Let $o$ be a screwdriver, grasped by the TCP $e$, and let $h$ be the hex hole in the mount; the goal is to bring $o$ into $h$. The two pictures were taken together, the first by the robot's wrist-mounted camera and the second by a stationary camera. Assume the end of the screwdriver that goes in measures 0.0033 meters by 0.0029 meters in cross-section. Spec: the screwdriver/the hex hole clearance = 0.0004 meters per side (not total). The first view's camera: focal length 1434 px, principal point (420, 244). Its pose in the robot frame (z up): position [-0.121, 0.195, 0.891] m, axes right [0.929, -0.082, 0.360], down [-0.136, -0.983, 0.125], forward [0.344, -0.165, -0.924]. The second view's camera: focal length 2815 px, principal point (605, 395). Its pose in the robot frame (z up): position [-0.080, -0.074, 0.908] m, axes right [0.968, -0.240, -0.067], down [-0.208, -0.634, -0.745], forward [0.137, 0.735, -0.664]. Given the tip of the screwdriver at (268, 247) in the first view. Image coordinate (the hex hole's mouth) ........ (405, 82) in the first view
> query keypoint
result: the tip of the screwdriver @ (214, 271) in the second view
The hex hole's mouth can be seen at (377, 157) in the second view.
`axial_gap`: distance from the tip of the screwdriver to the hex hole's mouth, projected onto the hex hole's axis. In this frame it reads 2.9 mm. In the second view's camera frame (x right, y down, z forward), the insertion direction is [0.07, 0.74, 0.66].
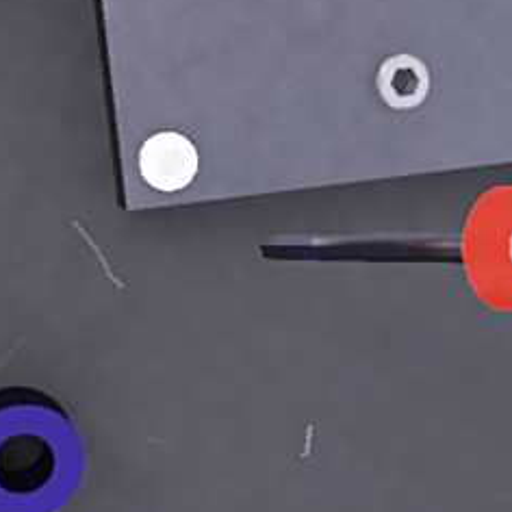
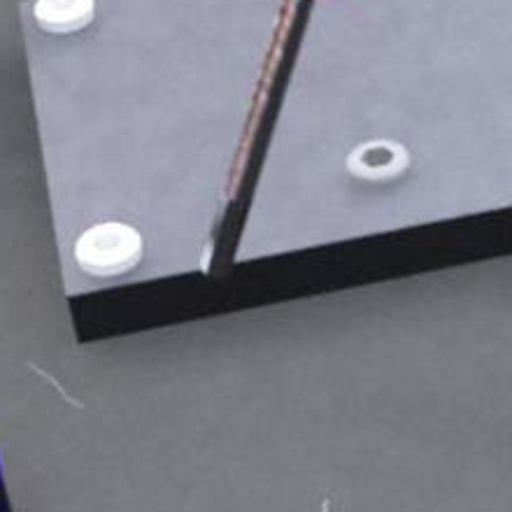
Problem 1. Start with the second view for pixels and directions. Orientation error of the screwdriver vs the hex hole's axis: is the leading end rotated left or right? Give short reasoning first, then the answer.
Leading end at (214, 271)
30 mm back along its center line: (290, 29)
If it were straight, that would be at (166, 39)
The difference has a component of 122.6 px right
At about 9.95 px/mm, that's 122.6 / 9.95 = 12.3 mm
Its back end leans asin(12.3 / 30) = 24° that way, so its leading end points left
Answer: left
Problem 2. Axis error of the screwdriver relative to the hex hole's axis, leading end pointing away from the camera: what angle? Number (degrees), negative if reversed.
-5
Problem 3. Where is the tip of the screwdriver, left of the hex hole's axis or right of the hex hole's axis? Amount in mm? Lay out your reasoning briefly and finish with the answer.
Leading end at (214, 271), hex hole at (377, 157)
Gap along the axis ≈ 2.9 mm
Pushed straight in, it lands at (218, 292)
Its miss has a component of 179.6 px left
Scale that way ≈ 9.06 px/mm
Offset = 179.6 / 9.06 = 19.8 mm
Answer: left, 19.8 mm
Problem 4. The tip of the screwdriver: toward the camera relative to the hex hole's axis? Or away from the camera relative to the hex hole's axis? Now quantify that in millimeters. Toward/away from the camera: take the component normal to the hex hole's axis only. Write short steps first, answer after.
The second view: leading end at (214, 271), hex hole at (377, 157)
The first view: leading end at (268, 247), hex hole at (405, 82)
Let g be the gap along the axis, d the offset away from the second view's camera, and s the offset to the right in the second view
s ≈ -19.8 mm
In the second view it looks -9.6 mm out along the axis: 0.81 g + 0.59 d + 0.02 s = -9.6
In the first view it looks 21.3 mm across the axis (down is positive): -1.0 d - 0.09 s = 21.3
Solving: g = 2.9 mm, d = -19.5 mm
Answer: toward, 19.5 mm
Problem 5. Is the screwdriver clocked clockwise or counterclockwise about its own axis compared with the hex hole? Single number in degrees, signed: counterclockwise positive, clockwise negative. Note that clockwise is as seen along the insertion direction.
-18
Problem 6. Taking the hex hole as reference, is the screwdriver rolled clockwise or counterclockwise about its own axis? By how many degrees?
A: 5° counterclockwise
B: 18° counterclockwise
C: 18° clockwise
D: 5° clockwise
C
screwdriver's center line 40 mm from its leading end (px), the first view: (511, 247)
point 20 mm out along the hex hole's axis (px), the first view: (465, 85)
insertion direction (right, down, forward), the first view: [-0.36, -0.13, 0.92]
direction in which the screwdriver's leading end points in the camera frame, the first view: [-0.71, 0.00, 0.71]
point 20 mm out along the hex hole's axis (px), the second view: (355, 10)
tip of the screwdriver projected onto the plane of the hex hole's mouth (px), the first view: (262, 244)
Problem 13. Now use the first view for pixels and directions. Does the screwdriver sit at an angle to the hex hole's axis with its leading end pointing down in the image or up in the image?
down
